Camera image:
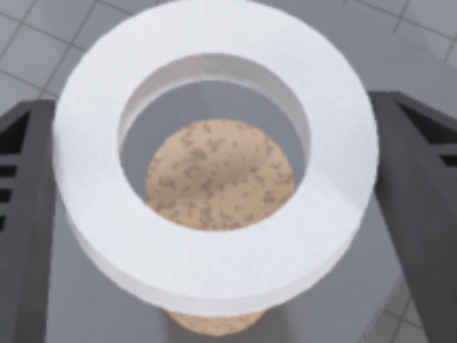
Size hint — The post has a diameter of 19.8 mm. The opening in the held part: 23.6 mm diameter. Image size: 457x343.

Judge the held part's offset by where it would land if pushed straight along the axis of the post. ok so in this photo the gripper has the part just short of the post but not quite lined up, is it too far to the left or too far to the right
too far to the left

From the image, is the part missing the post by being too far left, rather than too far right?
Yes

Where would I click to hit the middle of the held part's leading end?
(212, 164)

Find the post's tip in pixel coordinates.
(219, 187)

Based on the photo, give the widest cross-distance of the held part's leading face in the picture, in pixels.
311 px

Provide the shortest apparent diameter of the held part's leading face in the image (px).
288 px

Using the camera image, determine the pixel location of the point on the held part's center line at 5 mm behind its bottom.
(213, 149)

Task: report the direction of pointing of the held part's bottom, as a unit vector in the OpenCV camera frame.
[0.05, 0.45, 0.89]

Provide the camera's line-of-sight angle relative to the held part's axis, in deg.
22 deg

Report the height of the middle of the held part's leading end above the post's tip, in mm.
9.2 mm

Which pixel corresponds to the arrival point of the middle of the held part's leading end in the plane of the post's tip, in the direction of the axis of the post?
(211, 189)

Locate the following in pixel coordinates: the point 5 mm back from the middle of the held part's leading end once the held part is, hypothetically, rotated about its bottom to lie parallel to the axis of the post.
(213, 149)
